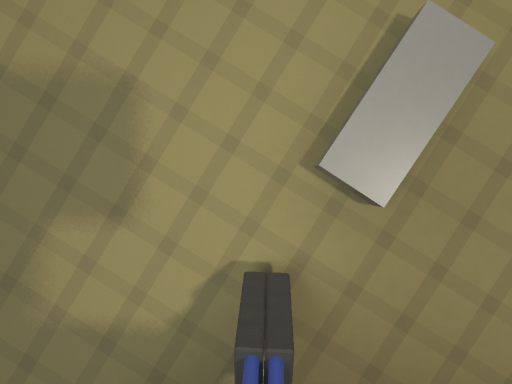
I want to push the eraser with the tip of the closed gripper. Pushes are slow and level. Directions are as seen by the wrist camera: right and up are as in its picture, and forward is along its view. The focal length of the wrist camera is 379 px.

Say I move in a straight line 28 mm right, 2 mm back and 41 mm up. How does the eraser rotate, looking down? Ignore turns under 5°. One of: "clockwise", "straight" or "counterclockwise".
straight
